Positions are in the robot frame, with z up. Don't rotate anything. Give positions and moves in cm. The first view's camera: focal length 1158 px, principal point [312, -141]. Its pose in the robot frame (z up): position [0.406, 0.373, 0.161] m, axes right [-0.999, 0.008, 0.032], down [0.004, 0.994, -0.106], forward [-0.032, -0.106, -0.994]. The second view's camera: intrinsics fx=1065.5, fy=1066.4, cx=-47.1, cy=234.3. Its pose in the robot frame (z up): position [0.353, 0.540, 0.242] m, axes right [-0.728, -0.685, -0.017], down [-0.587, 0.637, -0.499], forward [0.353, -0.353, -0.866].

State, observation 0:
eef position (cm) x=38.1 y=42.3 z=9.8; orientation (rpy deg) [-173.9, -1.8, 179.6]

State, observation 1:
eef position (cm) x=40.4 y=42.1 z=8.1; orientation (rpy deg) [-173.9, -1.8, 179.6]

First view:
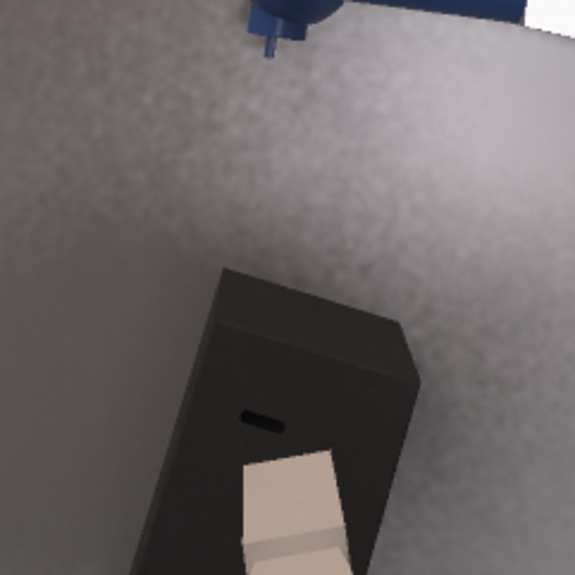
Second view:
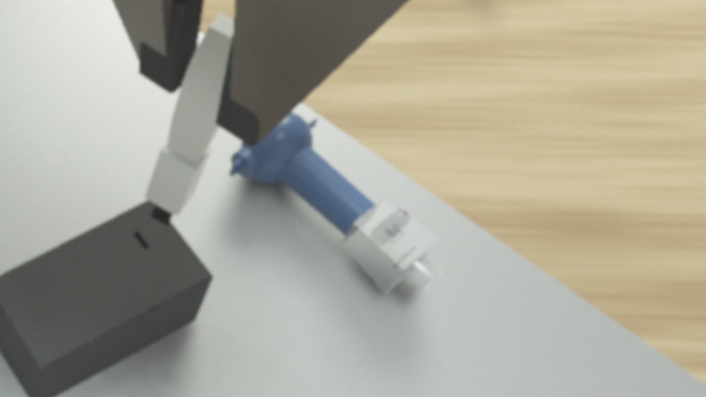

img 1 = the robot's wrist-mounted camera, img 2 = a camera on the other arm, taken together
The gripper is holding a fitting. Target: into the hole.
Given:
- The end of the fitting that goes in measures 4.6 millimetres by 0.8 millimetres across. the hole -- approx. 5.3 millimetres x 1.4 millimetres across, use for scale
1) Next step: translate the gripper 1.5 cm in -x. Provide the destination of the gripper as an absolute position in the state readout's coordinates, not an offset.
x=38.9 y=42.1 z=8.1
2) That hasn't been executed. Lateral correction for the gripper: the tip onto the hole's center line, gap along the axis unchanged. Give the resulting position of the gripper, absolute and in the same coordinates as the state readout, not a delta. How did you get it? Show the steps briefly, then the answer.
Now at x=40.4 y=42.1 z=8.1
Move by x=0.3 y=0.0 z=0.0
x: 40.4 + 0.3 = 40.7
y: 42.1 + 0.0 = 42.1
z: 8.1 + 0.0 = 8.1
Answer: x=40.7 y=42.1 z=8.1
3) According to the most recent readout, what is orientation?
[-173.9, -1.8, 179.6]
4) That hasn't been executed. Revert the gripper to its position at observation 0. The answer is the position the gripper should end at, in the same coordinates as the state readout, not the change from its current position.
x=38.1 y=42.3 z=9.8
